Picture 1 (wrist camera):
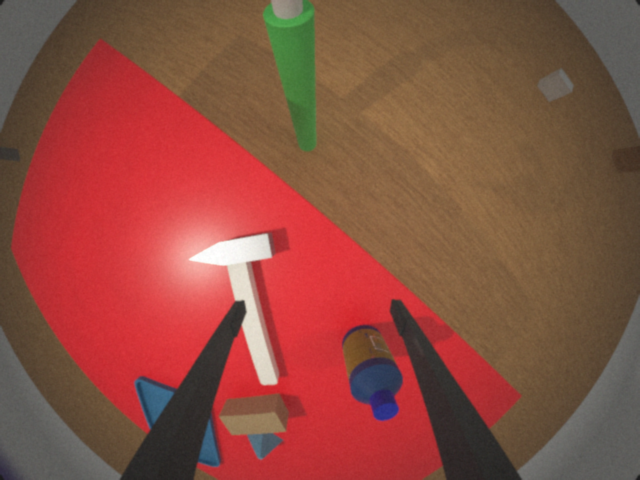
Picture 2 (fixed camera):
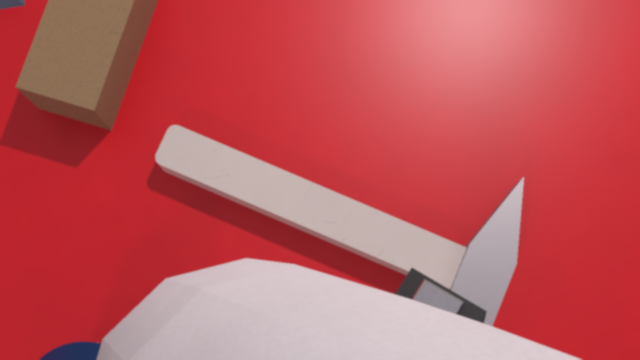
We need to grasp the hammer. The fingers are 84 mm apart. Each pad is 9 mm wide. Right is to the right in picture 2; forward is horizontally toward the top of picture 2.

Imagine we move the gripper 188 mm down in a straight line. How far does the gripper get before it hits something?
All the way
